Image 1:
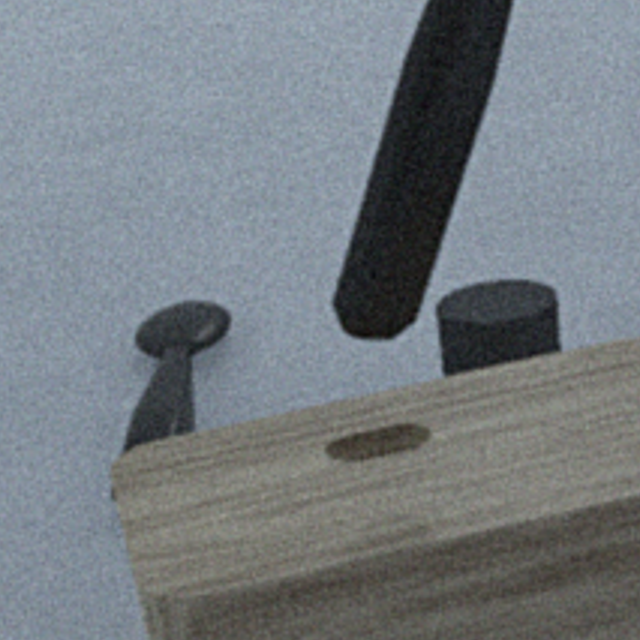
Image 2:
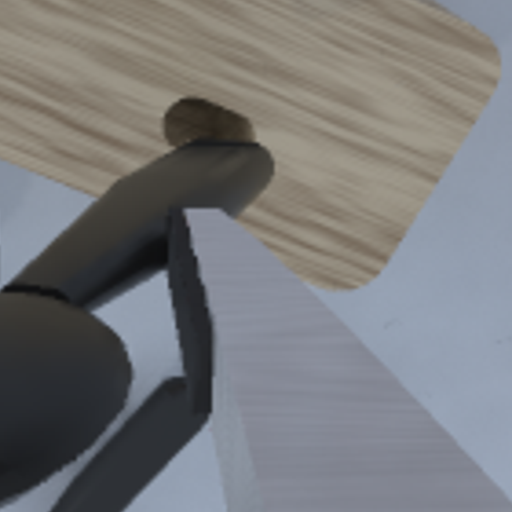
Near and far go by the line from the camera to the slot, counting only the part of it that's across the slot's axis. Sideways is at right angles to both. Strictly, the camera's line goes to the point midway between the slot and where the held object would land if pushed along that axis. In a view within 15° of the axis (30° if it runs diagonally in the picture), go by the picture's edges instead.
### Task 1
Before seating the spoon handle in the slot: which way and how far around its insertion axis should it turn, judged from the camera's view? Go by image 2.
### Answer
clockwise 24.6°
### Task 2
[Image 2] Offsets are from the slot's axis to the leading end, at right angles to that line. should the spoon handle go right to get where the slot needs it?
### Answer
no
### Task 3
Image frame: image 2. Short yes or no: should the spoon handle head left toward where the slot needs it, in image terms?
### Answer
Yes
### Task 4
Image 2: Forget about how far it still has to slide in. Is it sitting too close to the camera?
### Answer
Yes
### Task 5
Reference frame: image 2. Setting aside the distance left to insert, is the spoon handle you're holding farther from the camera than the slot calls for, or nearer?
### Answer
Nearer
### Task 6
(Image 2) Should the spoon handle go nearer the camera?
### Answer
No
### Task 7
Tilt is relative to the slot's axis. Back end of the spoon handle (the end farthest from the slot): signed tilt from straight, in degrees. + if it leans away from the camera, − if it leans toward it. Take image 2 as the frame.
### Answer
-19.6°
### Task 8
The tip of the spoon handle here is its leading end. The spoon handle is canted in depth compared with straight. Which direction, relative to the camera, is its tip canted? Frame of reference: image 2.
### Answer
Away from the camera
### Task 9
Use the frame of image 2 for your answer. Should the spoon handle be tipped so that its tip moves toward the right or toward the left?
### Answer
Its tip should move toward the left.
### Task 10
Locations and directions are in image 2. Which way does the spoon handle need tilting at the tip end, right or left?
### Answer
Left
